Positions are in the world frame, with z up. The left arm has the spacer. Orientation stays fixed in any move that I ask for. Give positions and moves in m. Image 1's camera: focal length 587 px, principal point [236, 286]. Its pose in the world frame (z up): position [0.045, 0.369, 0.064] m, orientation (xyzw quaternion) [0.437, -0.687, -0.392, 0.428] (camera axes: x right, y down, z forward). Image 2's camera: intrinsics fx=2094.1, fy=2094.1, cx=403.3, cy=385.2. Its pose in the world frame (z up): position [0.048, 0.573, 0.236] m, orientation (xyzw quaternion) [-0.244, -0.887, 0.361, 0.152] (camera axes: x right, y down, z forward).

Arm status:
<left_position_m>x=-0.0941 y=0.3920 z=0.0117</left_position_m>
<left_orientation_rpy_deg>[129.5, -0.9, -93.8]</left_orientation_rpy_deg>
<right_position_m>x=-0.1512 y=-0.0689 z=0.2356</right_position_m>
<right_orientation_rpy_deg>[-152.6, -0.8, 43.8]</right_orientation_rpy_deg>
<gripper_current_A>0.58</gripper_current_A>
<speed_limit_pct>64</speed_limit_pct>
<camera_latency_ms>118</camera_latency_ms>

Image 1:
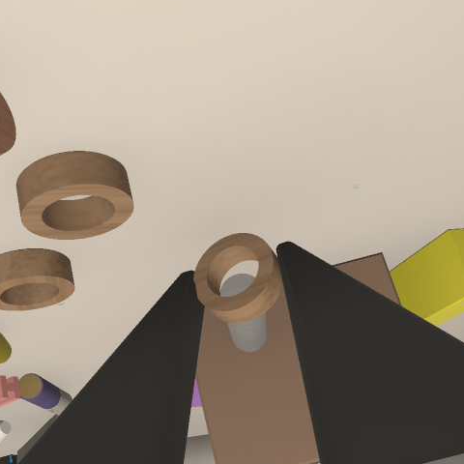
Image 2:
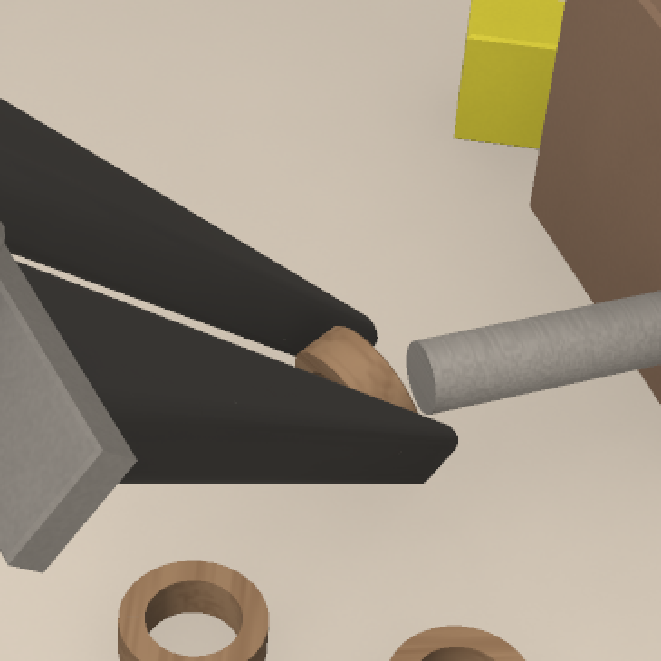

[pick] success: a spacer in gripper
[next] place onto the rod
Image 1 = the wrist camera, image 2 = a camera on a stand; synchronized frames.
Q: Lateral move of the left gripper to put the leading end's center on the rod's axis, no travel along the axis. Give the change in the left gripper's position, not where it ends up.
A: x=0.0002 y=0.0011 z=0.0000
